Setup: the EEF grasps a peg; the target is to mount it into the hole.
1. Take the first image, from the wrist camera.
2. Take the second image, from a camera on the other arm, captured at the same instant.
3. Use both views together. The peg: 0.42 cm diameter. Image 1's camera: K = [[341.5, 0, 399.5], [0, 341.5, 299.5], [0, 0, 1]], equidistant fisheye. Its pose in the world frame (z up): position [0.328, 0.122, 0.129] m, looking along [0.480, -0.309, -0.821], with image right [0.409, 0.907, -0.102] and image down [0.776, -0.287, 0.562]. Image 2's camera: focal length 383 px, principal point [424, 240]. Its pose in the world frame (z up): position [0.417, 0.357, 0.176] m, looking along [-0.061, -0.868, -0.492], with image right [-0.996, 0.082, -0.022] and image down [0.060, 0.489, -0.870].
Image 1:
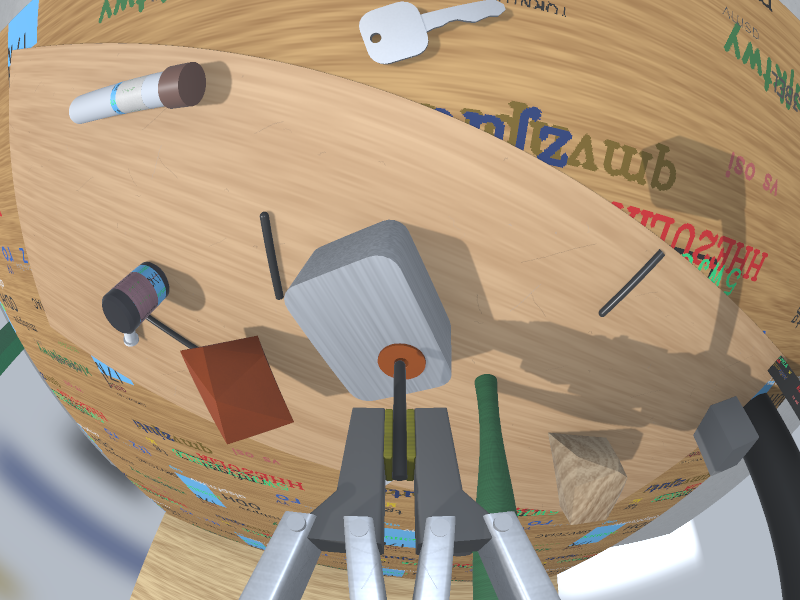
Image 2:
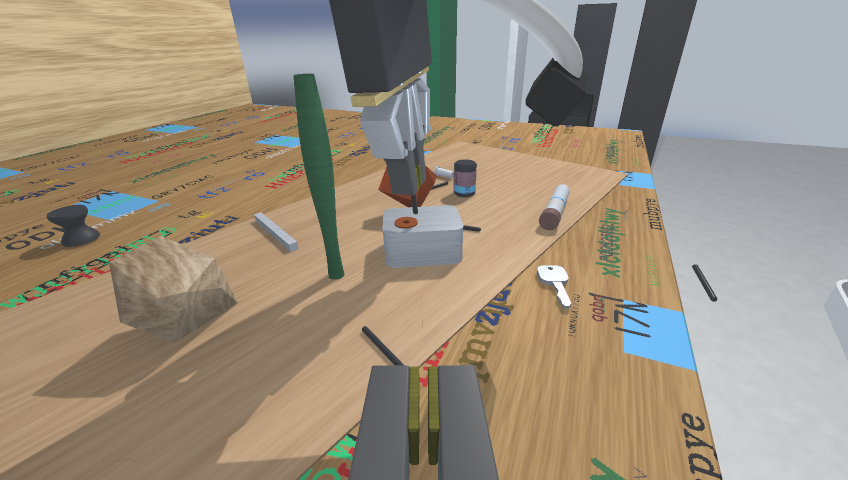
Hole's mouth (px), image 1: [401, 363]
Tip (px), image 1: [399, 362]
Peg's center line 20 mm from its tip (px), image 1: [399, 407]
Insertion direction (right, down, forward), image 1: [0.10, -0.56, 0.82]
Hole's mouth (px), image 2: [406, 221]
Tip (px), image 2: [415, 214]
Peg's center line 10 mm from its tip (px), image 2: [414, 203]
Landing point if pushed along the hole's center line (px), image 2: [416, 223]
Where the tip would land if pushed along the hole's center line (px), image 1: [402, 346]

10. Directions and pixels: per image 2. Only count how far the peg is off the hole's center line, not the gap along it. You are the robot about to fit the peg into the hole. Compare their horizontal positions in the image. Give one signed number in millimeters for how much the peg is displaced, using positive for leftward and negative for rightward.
-8.2 mm

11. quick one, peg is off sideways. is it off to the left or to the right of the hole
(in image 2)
to the right

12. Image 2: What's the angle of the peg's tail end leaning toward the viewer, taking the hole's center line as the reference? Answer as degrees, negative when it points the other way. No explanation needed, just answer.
4

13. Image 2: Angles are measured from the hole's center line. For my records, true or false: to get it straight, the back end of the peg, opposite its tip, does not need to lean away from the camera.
False

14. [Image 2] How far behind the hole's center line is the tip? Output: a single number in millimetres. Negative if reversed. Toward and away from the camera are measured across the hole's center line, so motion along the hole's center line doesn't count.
-3.6

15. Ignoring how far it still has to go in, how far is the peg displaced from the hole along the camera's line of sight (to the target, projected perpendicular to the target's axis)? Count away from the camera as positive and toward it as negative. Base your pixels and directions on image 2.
-3.6 mm

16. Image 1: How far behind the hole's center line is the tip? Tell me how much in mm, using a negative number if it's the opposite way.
-8.9

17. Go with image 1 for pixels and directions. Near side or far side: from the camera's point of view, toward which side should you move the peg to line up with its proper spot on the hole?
Far side

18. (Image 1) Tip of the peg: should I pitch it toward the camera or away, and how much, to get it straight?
Away, 3°

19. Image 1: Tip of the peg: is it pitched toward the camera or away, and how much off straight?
Toward, 3°

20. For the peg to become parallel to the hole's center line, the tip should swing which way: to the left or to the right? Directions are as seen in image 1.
Right

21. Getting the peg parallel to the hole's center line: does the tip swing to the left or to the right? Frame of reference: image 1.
Right
